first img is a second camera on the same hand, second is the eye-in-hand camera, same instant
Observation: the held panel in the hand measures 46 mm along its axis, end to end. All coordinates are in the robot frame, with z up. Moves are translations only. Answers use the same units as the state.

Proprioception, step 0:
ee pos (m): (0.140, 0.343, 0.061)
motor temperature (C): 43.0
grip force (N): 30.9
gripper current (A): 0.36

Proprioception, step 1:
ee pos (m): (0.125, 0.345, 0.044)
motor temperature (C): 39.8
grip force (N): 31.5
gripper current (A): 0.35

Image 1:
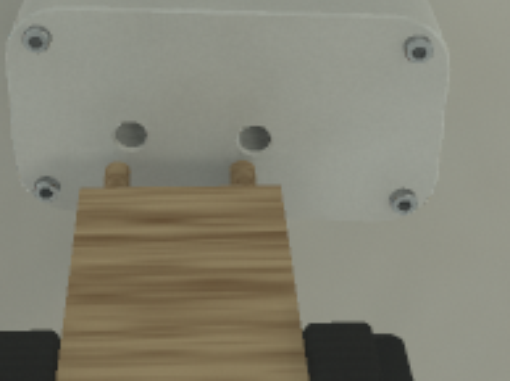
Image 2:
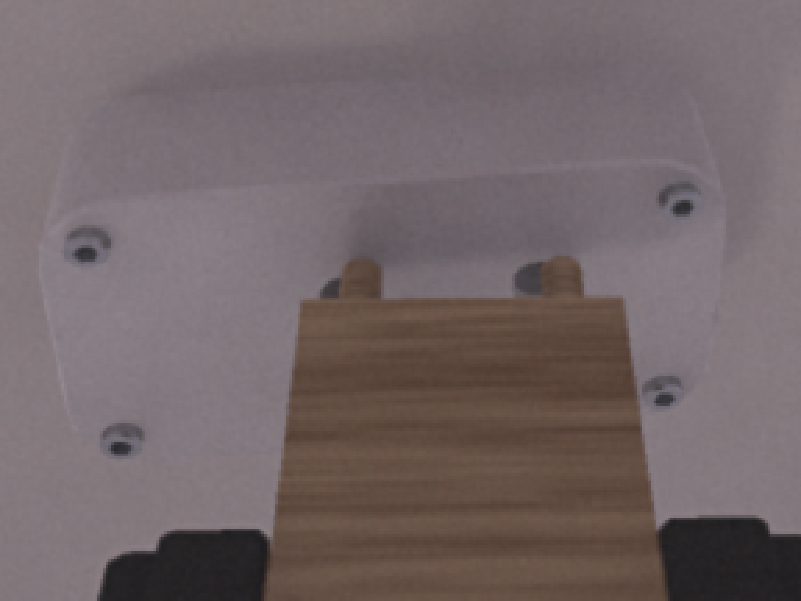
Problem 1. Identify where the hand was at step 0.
(0.140, 0.343, 0.061)
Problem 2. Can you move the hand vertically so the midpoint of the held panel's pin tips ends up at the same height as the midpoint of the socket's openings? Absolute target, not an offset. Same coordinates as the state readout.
(0.125, 0.345, 0.043)
